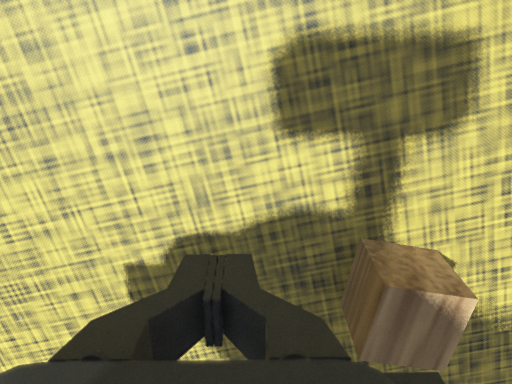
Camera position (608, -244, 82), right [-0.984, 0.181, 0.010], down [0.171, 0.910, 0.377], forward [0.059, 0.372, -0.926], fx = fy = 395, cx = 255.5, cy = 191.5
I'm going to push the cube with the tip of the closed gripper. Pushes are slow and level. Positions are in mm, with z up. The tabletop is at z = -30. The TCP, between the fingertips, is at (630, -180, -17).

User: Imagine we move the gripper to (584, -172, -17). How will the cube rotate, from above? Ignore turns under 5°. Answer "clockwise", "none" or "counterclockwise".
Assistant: clockwise
